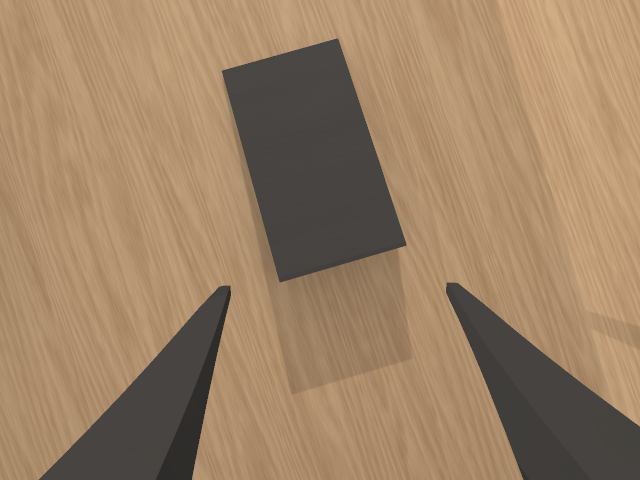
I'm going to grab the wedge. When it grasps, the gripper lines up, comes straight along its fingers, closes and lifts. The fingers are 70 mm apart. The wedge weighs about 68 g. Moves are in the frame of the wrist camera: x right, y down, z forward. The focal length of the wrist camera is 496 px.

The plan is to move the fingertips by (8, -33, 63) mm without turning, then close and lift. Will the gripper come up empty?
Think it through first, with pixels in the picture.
Open fingertips: (273, 202) and (428, 201)
Their height above the table: 11 mm
Way in: a finger hits the wedge at (272, 210).
Answer: Yes
